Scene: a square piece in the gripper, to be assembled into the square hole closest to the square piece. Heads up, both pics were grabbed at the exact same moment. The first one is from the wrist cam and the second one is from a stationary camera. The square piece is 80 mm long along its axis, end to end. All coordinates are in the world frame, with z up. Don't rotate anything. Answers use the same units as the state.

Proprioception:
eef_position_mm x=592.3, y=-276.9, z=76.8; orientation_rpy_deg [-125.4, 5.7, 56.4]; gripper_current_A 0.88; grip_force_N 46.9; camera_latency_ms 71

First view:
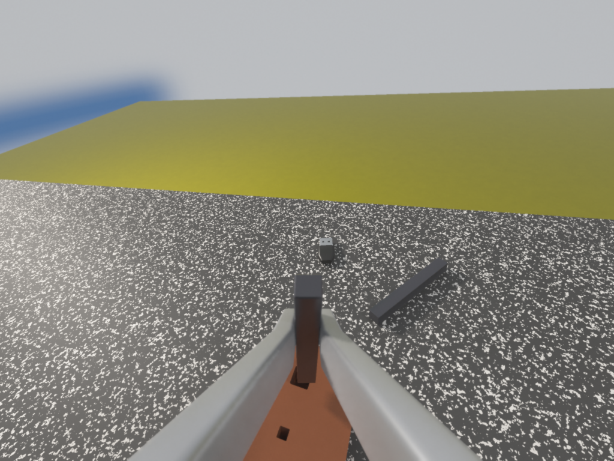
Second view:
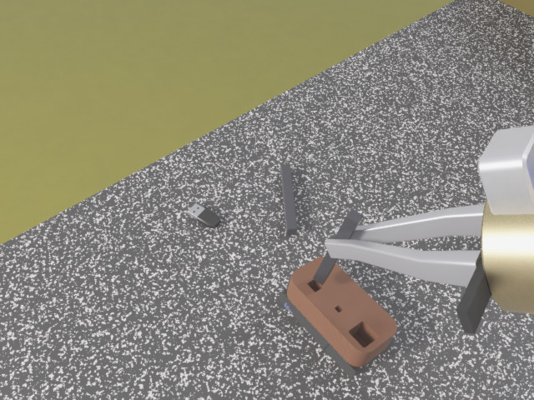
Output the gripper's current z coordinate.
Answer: 76.8

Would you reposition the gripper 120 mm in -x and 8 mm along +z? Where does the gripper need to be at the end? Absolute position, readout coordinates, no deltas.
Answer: x=472.3, y=-276.9, z=84.8

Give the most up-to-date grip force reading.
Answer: 46.9 N
